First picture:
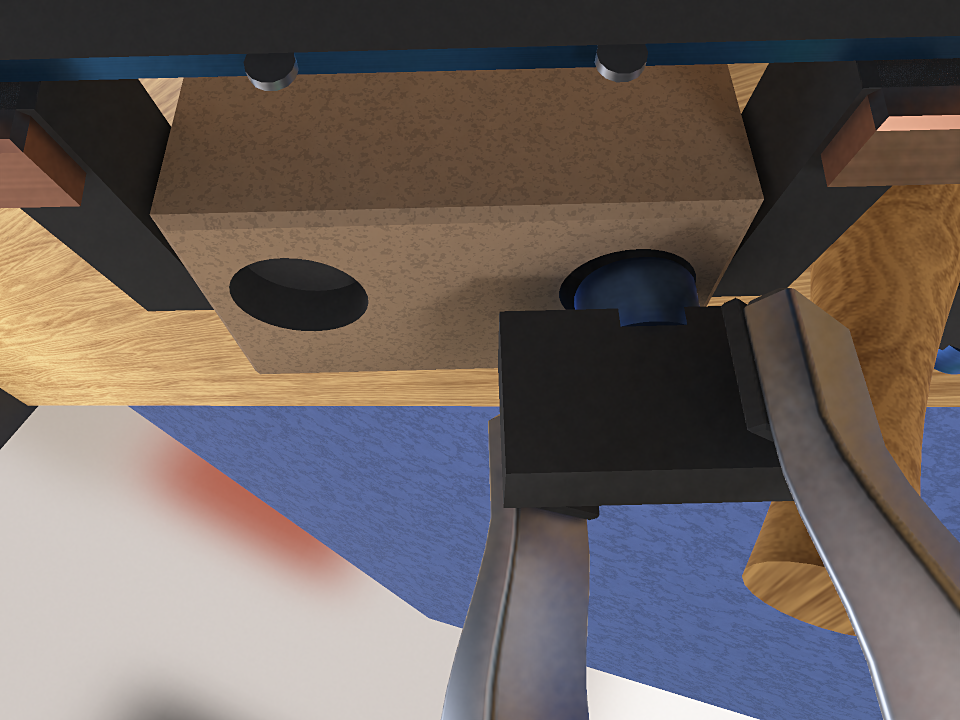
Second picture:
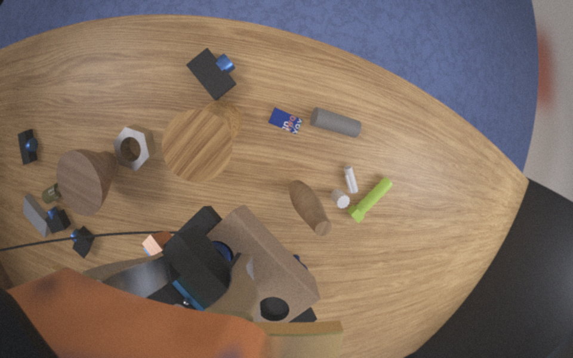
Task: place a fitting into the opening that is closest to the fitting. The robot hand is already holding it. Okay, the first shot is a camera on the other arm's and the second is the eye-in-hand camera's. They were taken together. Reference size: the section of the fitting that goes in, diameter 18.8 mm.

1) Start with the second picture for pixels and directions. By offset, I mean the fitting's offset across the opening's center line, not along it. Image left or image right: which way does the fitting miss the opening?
Image left

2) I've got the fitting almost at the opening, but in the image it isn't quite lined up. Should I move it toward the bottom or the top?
bottom
